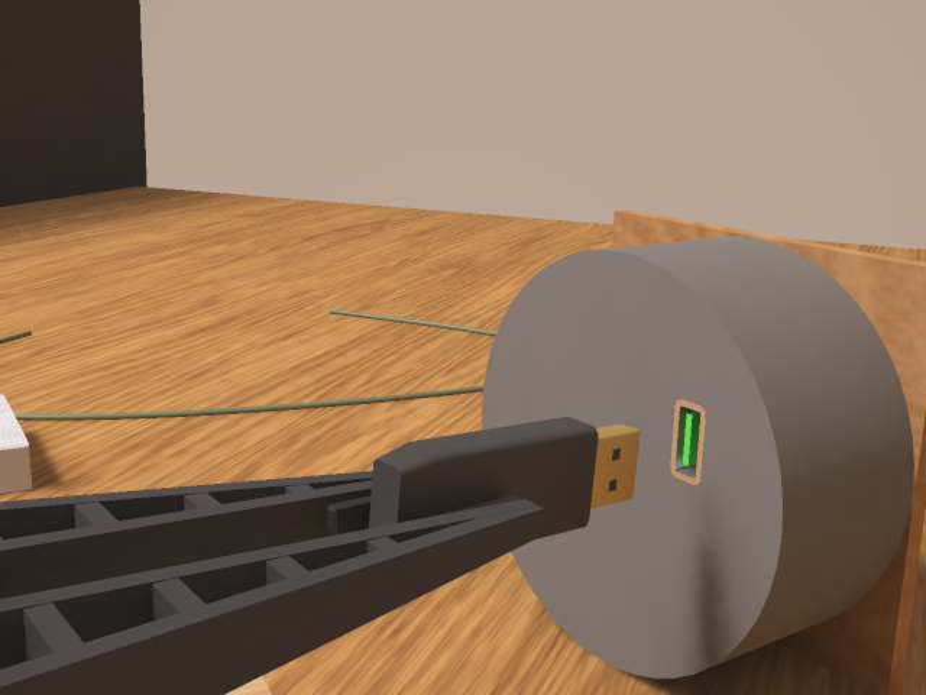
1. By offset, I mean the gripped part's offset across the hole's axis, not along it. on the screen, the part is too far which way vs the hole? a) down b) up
a

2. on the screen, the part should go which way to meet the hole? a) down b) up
b

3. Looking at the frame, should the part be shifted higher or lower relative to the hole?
Higher

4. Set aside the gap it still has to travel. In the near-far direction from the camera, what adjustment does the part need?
Move it farther from the camera.

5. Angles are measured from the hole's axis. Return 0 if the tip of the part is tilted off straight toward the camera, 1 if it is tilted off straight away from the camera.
1

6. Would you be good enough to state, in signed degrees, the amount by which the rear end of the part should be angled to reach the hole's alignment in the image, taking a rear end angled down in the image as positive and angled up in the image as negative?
+1.6°

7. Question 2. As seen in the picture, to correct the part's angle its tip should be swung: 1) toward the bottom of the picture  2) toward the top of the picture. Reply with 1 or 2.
2
